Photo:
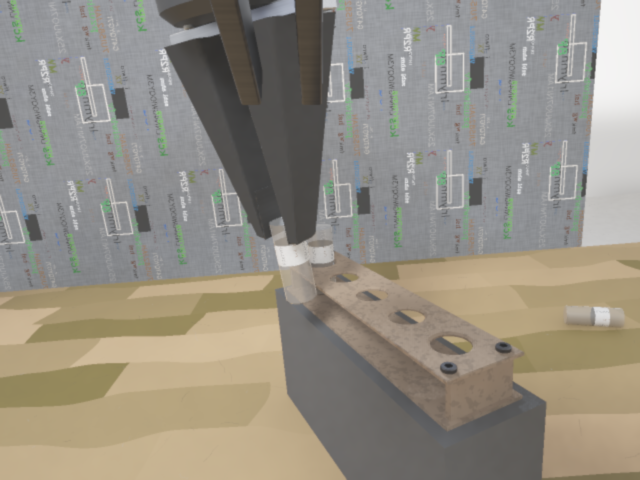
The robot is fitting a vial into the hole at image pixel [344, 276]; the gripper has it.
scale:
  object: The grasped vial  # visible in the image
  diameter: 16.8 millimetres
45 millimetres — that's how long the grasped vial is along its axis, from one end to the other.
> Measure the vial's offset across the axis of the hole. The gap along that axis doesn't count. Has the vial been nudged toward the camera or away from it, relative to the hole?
Toward it
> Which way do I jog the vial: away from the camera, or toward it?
away
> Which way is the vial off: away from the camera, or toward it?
toward
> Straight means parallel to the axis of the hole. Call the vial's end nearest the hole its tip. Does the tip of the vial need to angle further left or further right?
Further left
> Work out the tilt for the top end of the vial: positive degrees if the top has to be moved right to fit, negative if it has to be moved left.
+6°
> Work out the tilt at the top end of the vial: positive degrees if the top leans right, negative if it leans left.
-6°
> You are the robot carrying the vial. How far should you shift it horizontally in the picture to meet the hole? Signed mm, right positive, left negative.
+25 mm
